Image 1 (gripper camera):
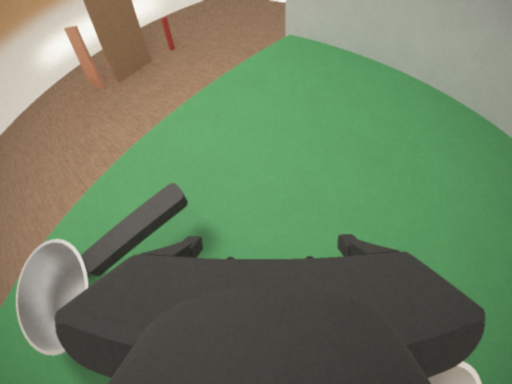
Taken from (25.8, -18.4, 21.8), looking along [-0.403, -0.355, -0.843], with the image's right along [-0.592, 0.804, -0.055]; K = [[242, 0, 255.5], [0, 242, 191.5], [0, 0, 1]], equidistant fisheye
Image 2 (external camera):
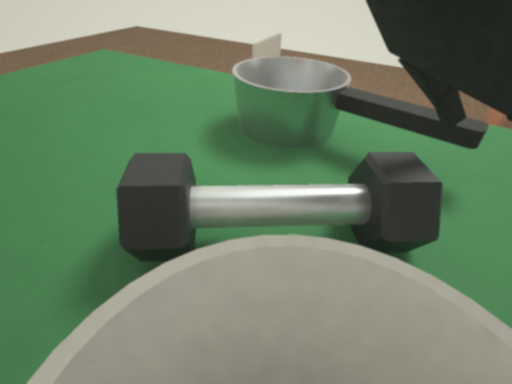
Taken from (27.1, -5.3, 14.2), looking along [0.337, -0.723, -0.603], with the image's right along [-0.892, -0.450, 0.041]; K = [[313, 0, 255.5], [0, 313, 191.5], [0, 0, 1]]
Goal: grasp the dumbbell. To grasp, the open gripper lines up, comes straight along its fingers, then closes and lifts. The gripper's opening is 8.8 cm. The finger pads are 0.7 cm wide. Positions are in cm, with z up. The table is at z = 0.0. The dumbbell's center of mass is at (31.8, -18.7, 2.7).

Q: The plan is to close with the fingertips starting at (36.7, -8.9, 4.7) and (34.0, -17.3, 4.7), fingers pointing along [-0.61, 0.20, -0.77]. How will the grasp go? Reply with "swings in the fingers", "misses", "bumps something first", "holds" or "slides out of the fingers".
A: slides out of the fingers
